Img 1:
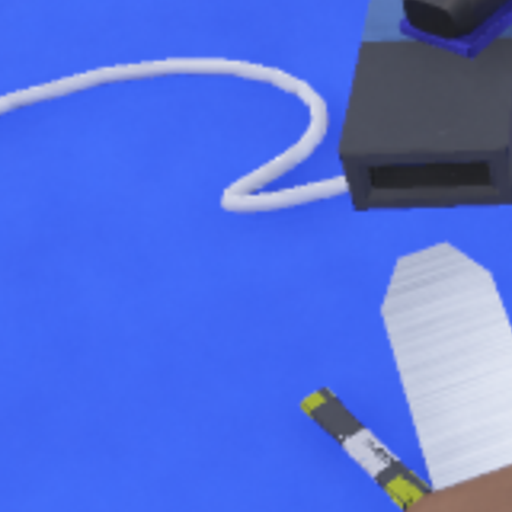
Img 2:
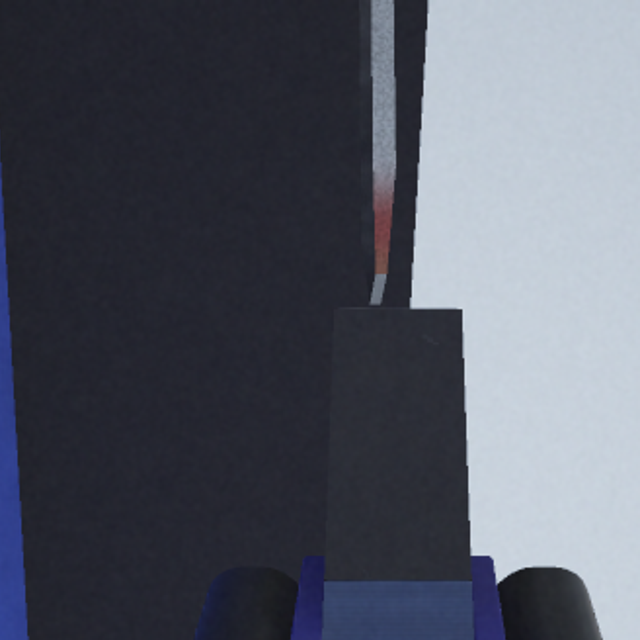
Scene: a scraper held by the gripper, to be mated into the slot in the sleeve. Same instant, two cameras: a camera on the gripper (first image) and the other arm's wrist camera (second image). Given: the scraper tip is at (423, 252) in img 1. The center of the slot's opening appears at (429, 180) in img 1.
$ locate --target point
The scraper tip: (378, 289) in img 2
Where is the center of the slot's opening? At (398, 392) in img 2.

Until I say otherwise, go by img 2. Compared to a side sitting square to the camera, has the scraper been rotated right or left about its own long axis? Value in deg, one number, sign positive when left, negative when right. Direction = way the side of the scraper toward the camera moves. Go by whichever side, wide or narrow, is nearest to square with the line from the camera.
-5
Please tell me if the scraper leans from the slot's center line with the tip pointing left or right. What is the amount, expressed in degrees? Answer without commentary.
1° right
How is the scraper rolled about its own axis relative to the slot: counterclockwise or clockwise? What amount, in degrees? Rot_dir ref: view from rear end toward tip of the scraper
6° counterclockwise
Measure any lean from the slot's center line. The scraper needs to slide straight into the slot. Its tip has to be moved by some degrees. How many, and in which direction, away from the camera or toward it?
18 degrees, toward the camera.
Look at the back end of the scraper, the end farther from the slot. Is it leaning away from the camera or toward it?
Toward it
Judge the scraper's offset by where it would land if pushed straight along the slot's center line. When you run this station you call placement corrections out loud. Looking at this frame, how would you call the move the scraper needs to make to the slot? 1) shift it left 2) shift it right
2
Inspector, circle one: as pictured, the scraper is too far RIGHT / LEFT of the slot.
Left
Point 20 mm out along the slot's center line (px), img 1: (413, 291)
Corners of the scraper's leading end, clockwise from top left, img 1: (398, 258), (446, 242), (448, 247), (400, 263)
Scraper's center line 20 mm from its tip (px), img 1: (461, 367)
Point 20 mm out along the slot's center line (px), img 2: (398, 220)
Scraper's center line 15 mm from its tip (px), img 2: (376, 136)
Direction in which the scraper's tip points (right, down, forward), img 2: [0.01, 0.98, -0.18]
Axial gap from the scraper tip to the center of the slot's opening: 11.5 mm
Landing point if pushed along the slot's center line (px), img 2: (376, 392)
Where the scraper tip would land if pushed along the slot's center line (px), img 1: (431, 191)
